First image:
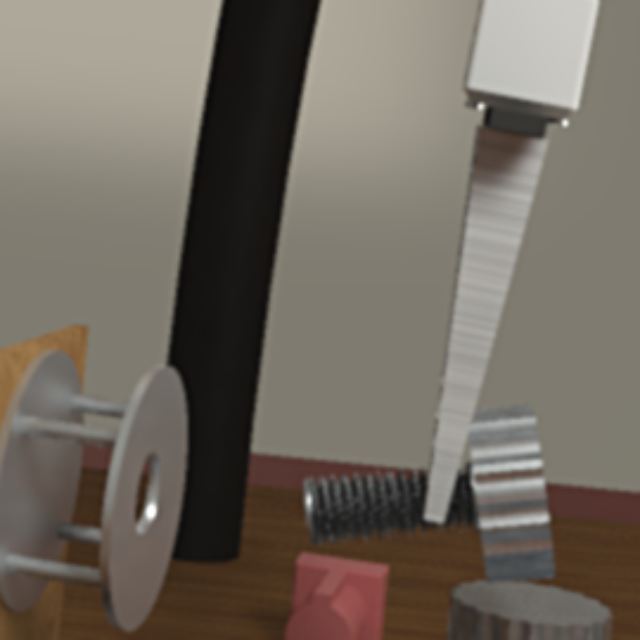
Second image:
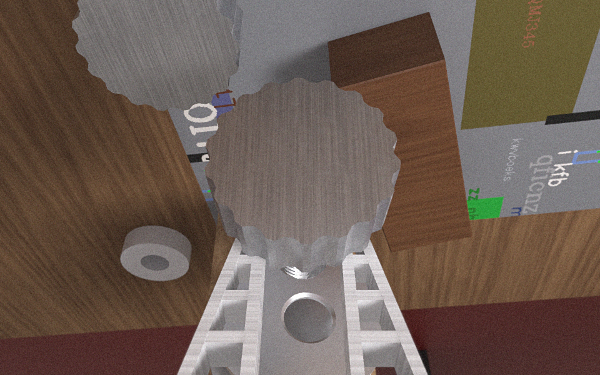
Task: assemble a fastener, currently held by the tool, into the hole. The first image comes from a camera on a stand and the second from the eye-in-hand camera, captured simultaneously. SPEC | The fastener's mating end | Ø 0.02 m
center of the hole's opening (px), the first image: x=147, y=492
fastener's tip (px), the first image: x=308, y=512
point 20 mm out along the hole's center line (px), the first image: x=215, y=503
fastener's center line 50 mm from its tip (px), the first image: x=485, y=495
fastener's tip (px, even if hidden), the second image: x=302, y=254
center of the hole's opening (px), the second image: x=308, y=317
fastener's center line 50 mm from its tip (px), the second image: x=302, y=185
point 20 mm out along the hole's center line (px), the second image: x=316, y=292
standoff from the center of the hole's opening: 45.4 mm
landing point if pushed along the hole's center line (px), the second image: x=287, y=315
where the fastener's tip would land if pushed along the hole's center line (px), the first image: x=156, y=487
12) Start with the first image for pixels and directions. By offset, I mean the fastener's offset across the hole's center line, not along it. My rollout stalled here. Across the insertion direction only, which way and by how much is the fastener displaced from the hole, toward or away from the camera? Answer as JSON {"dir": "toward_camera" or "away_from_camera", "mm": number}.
{"dir": "away_from_camera", "mm": 8.7}
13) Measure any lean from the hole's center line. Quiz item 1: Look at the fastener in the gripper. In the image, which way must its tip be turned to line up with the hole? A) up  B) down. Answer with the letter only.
A
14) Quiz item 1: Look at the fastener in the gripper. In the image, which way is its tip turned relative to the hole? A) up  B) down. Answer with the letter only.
B
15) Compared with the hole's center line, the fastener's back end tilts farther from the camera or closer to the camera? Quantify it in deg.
farther, 5 degrees
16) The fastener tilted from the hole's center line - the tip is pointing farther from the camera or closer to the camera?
closer
